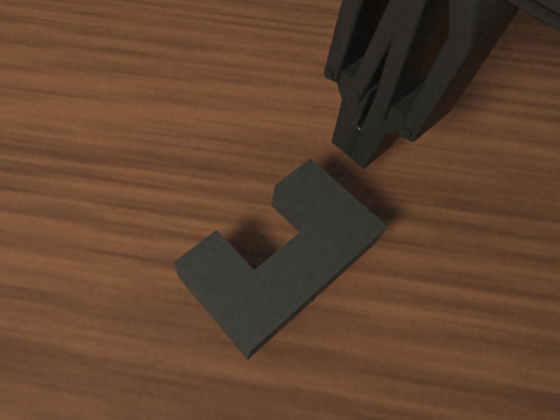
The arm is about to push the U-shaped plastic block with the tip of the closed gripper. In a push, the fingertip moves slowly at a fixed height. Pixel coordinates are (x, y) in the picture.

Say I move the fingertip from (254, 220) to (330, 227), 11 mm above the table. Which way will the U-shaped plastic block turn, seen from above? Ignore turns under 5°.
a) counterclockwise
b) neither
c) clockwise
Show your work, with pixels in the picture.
In the picture, it goes mostly right.
The center of mass is at (286, 257).
The push's line passes above the center of mass.
Pushing right, above the center of mass, turns it clockwise.
Answer: c
